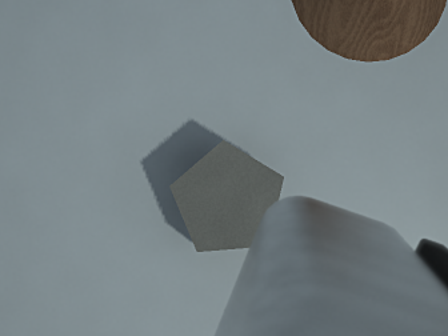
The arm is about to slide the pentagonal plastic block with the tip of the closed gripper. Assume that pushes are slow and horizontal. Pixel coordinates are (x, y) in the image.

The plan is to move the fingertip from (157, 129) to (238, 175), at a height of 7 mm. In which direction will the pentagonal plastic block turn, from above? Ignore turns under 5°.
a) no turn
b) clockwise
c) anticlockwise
b
